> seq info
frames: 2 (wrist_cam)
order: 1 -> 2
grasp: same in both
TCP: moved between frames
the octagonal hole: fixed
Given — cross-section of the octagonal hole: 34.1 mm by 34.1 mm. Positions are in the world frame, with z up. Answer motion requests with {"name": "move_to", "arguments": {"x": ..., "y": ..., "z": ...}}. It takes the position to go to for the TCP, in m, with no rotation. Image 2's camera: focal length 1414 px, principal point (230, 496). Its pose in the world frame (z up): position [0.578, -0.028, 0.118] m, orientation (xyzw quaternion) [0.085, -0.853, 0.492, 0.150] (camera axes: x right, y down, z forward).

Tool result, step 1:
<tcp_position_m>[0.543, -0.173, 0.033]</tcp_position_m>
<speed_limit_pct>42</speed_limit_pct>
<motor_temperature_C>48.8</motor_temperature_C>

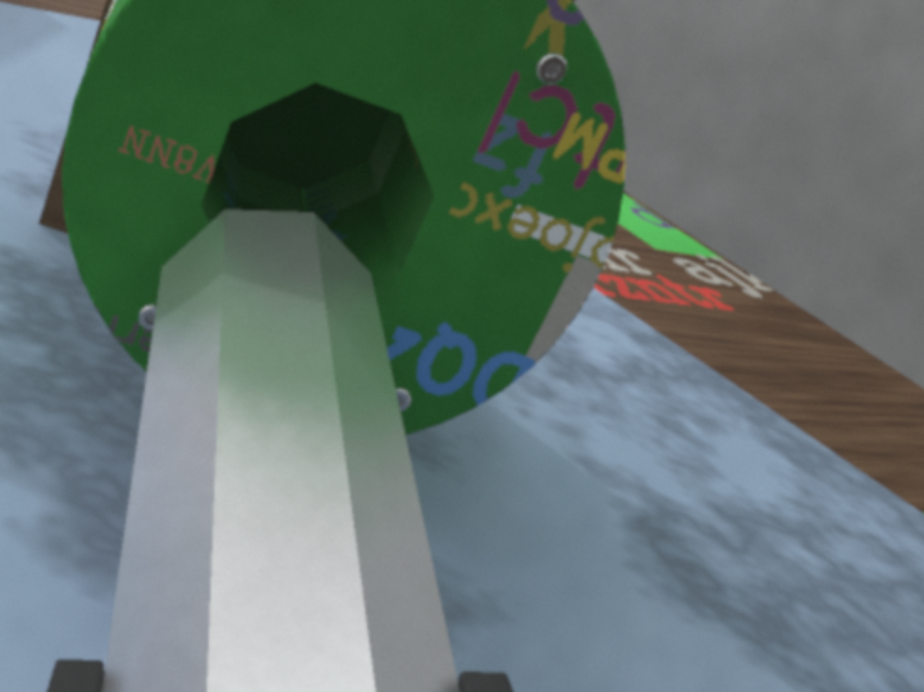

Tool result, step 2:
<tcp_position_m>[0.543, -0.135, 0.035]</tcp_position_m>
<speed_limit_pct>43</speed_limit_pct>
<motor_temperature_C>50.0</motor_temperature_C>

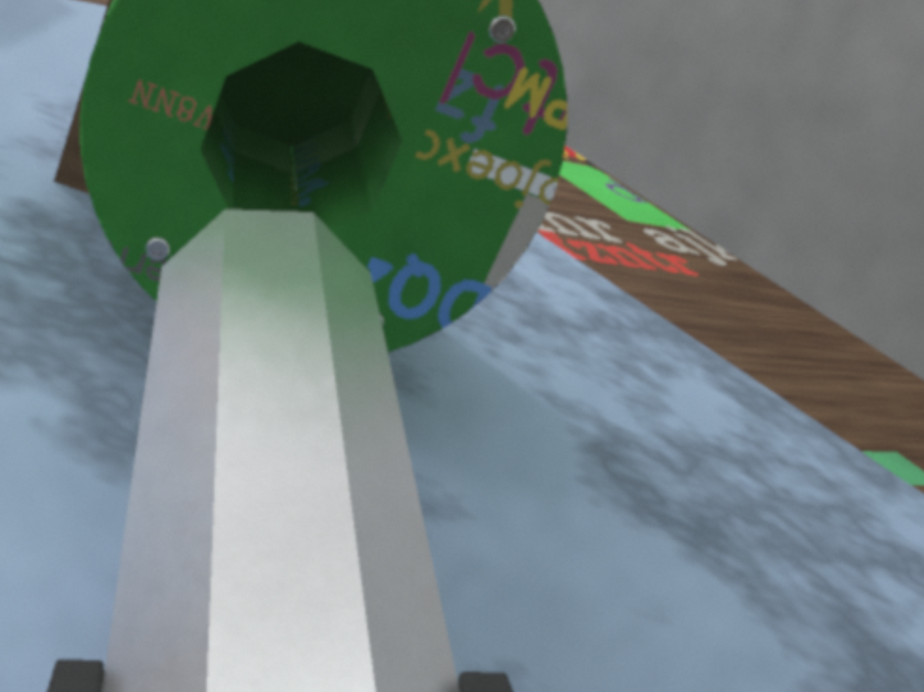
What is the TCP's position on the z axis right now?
0.035
